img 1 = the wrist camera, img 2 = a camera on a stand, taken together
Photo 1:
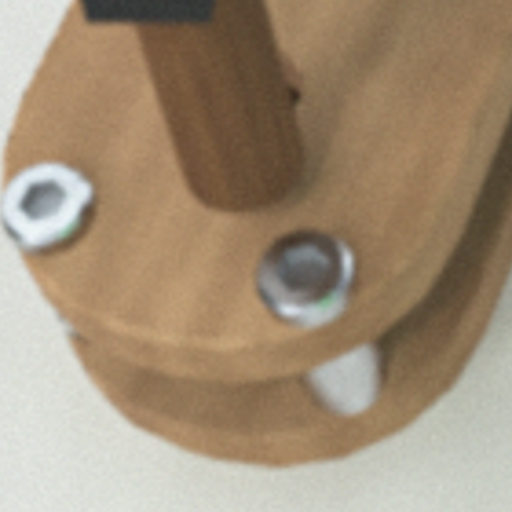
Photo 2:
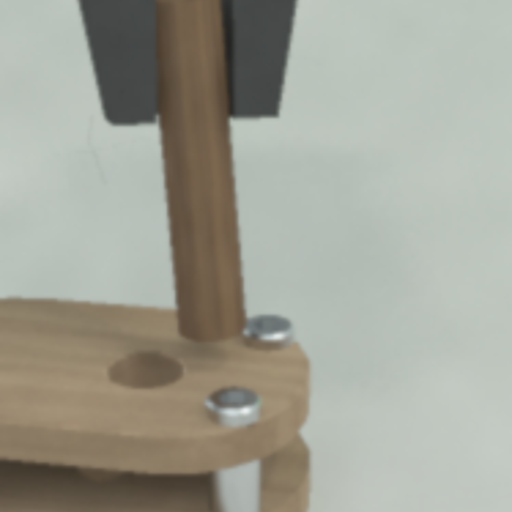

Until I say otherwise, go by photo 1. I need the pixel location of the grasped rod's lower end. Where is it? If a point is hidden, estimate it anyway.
(243, 161)
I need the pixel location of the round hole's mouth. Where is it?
(234, 91)
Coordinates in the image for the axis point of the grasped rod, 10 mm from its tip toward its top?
(210, 49)
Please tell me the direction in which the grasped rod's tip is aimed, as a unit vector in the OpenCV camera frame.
[0.19, 0.65, 0.74]
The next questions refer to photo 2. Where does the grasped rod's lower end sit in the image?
(212, 327)
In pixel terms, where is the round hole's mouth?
(145, 369)
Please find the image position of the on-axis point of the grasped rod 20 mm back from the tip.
(195, 137)
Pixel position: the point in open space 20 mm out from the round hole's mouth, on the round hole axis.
(139, 182)
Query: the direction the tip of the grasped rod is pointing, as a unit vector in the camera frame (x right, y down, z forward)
[0.09, 0.91, 0.40]
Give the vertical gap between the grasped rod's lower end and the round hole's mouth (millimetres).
3.3
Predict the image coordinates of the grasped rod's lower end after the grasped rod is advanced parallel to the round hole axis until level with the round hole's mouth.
(213, 357)
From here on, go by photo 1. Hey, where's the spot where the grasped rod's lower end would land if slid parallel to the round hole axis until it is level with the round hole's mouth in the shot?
(256, 193)
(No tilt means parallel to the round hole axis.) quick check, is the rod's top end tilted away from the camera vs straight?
yes
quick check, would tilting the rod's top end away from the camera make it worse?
yes
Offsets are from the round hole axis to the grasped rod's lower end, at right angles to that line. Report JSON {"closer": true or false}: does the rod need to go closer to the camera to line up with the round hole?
{"closer": false}
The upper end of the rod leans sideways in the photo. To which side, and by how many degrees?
Right, 4°
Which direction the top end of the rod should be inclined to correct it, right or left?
It should be inclined to the left.
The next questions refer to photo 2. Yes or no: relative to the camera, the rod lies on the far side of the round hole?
Yes
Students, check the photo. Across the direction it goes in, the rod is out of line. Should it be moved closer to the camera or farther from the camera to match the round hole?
Closer
